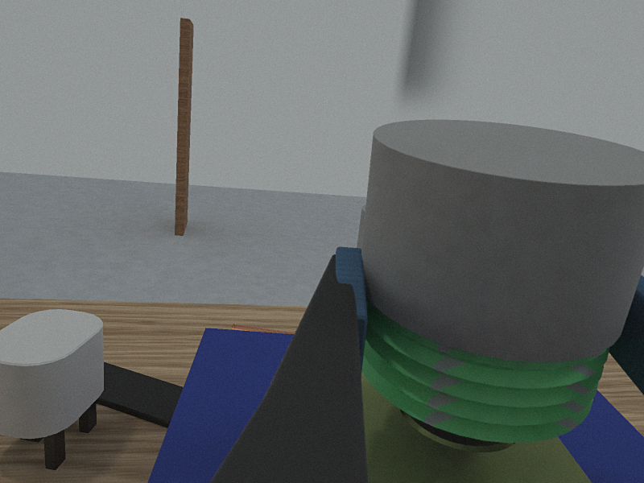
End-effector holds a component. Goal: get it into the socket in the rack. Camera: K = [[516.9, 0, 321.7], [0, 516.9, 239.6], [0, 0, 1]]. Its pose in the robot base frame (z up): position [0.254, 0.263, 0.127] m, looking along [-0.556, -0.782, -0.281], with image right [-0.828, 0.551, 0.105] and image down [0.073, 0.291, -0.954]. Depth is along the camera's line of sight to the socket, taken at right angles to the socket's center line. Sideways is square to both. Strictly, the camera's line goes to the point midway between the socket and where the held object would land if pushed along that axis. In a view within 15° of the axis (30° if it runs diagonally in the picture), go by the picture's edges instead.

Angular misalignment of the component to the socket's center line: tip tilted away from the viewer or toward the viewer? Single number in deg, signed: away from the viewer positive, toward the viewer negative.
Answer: 7
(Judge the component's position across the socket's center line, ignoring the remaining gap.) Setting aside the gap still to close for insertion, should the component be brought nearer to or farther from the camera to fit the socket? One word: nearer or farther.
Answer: farther
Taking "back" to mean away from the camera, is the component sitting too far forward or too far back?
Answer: too far forward
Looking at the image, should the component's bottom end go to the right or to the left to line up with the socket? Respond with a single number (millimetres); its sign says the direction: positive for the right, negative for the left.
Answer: 0
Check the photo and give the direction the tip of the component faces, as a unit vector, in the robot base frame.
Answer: [-0.09, -0.07, -0.99]
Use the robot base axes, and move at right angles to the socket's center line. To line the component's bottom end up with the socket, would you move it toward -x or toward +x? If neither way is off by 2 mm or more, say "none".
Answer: -x
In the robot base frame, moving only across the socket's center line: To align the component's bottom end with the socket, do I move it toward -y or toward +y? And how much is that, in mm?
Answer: 6 mm -y
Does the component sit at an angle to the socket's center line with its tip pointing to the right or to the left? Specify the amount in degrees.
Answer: 0 deg
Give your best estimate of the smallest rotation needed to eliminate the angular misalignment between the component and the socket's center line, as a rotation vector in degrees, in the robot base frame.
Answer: [4, -5, 0]
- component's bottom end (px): (459,401)
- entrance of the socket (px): (458,411)
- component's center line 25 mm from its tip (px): (477,315)
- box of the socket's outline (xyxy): [398, 378, 521, 452]
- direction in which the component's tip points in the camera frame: [-0.06, 0.92, 0.38]
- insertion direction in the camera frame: [-0.10, 0.95, 0.28]
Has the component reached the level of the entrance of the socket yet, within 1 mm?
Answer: no
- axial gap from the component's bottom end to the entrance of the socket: 9 mm
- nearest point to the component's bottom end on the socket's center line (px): (464,382)
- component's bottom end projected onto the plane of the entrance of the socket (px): (453,432)
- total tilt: 7 deg
